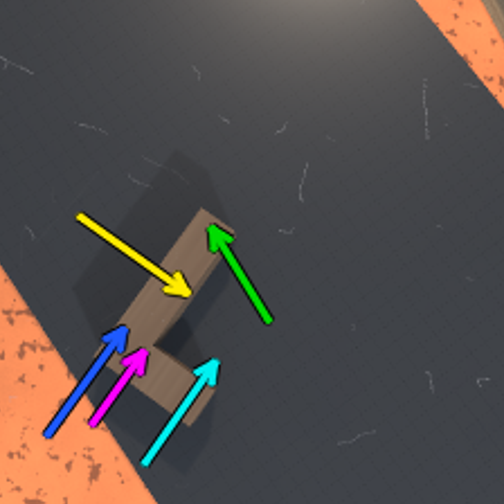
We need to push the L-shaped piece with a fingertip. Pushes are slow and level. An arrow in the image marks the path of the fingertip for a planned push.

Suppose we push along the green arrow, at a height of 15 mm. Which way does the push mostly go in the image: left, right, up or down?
up

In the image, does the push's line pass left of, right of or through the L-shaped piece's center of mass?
Right of it

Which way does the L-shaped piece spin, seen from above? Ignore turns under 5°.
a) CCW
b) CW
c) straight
a
